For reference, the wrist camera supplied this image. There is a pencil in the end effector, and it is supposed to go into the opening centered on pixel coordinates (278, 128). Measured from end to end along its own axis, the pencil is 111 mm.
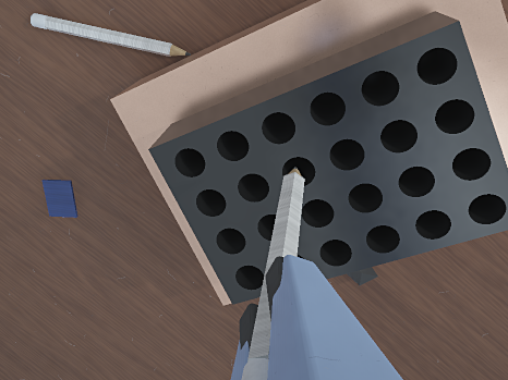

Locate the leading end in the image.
(295, 168)
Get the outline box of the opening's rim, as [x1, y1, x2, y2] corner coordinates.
[261, 112, 295, 144]
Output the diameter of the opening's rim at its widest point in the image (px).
34 px
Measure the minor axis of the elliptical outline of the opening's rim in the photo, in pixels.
32 px
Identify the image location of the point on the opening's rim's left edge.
(261, 125)
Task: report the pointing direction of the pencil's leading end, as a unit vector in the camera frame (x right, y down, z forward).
[0.21, -0.36, 0.91]
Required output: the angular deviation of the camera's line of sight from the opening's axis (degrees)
19°
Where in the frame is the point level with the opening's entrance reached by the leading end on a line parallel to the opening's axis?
(298, 137)
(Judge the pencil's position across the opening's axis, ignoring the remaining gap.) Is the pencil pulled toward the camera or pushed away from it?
pushed
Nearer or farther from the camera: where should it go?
nearer
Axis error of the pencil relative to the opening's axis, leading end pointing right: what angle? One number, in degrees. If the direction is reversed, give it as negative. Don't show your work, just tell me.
1
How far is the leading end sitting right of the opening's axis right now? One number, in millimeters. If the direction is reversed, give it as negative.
10
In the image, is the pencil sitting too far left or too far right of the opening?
Right
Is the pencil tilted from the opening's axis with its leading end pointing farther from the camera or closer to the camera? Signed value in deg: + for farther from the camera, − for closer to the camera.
-1
